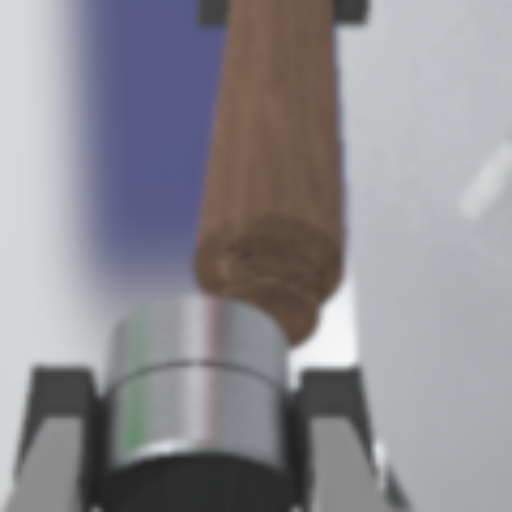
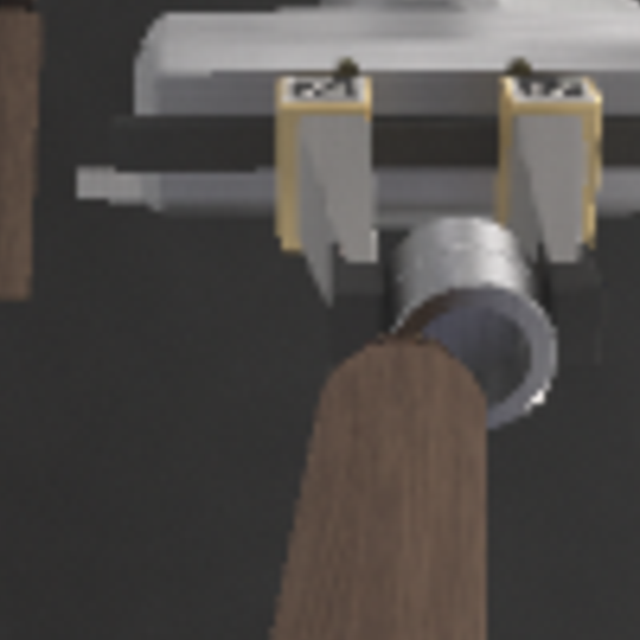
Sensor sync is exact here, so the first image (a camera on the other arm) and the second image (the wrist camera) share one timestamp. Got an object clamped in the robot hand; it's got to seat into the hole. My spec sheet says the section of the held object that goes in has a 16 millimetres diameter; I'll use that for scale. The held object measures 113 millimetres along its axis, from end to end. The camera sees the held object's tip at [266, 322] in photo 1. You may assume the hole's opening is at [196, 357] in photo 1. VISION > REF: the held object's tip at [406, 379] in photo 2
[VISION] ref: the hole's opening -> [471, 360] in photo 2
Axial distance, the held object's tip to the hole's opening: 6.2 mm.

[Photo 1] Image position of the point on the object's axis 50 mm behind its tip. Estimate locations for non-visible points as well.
[276, 120]
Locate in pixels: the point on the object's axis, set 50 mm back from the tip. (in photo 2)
[383, 601]
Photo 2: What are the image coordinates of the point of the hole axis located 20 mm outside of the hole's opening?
[485, 433]
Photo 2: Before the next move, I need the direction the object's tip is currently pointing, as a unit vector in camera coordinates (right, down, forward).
[0.08, -0.36, 0.93]
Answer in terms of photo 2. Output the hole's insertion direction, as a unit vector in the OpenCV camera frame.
[-0.02, -0.36, 0.93]
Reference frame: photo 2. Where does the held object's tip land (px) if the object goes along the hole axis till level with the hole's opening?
[404, 358]
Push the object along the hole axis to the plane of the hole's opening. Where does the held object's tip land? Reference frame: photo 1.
[268, 354]
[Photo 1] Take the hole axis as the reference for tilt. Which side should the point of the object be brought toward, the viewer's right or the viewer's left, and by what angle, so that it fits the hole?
The viewer's right, 6°
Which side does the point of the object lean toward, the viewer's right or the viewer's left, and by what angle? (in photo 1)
The viewer's left, 6°
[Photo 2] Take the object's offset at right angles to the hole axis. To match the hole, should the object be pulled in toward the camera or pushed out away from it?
Pushed out
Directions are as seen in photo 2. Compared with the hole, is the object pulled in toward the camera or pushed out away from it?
Pulled in
